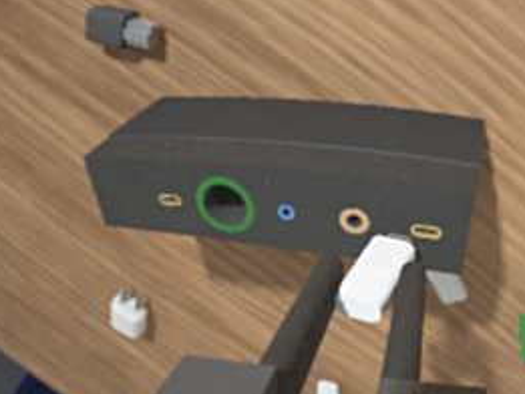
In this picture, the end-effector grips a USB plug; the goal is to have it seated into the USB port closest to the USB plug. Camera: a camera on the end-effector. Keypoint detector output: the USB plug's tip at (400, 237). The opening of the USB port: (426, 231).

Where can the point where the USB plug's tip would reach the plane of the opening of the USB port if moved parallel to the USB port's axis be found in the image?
(403, 225)

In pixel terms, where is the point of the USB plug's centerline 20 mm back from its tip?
(379, 271)

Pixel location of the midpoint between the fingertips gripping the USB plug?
(371, 279)

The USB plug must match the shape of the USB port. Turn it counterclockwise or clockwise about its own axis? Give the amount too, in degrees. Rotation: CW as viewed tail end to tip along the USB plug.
0°

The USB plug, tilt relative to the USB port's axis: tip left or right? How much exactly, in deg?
8° right

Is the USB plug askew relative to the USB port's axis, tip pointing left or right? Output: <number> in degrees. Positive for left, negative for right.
-8

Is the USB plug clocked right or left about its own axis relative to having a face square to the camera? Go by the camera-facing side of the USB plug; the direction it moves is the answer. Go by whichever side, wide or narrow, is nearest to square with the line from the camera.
left

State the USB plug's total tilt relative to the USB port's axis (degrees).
9
